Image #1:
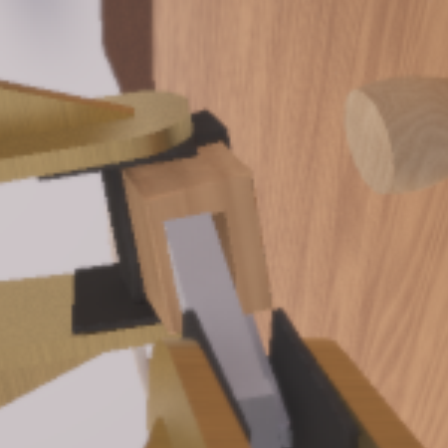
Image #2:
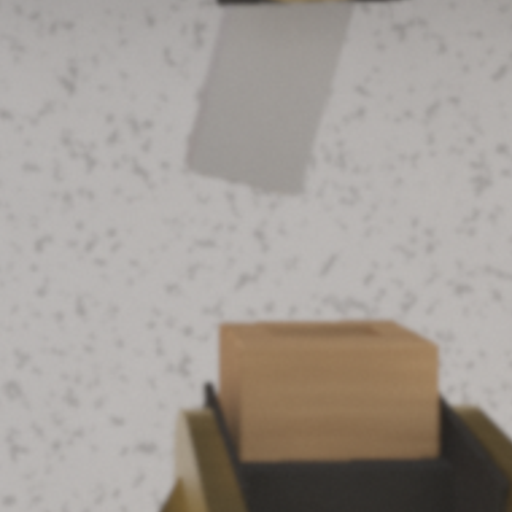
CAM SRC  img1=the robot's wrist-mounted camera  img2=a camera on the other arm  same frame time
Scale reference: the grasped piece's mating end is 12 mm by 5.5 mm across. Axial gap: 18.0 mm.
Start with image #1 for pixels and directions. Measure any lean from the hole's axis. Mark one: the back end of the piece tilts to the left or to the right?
left
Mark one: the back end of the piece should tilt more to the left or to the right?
right
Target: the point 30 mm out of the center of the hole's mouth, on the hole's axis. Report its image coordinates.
(296, 366)
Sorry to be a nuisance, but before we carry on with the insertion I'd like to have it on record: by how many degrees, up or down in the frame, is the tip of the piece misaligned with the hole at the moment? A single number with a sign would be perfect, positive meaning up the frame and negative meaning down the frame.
+15°
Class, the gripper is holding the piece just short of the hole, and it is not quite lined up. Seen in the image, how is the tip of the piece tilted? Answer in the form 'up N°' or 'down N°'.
up 15°
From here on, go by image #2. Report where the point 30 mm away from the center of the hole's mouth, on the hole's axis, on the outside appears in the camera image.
(325, 71)
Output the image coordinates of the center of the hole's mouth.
(322, 331)
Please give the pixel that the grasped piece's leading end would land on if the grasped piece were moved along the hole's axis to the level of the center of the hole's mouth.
(238, 344)
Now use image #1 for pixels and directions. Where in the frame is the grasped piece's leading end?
(192, 252)
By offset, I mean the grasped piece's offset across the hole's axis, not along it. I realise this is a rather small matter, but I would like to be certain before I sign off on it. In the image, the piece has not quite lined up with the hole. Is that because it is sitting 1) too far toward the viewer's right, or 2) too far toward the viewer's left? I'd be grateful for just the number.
2
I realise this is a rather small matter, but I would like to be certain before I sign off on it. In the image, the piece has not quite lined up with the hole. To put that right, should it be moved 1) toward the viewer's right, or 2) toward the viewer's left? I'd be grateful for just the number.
1
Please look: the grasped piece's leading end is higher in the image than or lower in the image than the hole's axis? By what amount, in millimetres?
Higher, 9.1 mm
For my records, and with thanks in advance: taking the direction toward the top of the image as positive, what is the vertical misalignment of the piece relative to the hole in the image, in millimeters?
+9.1 mm
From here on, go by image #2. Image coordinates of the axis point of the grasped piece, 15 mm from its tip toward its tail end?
(277, 43)
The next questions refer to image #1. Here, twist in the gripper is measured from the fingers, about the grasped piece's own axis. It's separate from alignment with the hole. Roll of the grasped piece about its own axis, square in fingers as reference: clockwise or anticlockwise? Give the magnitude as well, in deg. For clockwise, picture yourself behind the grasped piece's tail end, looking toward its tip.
Anticlockwise, 14°
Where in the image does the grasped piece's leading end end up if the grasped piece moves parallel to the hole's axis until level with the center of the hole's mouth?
(151, 197)
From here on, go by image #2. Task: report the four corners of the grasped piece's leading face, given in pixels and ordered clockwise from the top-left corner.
(182, 163), (286, 187), (298, 197), (189, 173)
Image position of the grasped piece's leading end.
(239, 180)
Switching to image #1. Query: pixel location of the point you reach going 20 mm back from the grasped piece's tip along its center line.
(228, 373)
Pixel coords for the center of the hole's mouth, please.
(210, 256)
